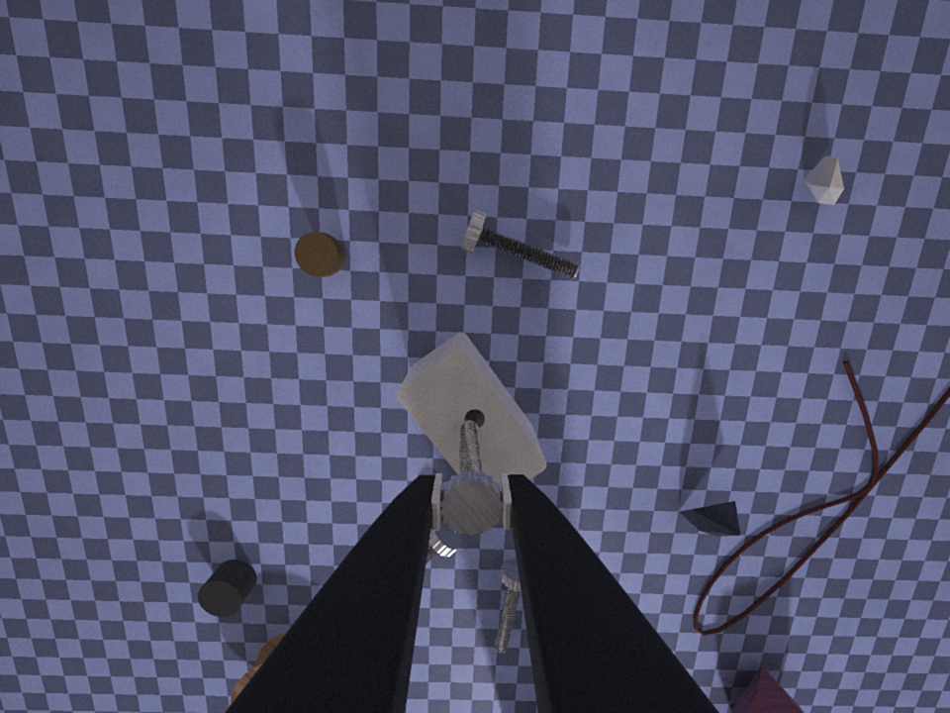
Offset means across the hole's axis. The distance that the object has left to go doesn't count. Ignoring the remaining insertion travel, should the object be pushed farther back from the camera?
No.

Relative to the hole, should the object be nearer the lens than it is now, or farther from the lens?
Nearer

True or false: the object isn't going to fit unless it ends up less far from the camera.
True

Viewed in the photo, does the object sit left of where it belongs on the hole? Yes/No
Yes

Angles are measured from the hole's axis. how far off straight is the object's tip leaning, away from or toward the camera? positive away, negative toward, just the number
-3°

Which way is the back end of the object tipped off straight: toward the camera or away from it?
The back end is tipped away from the camera.
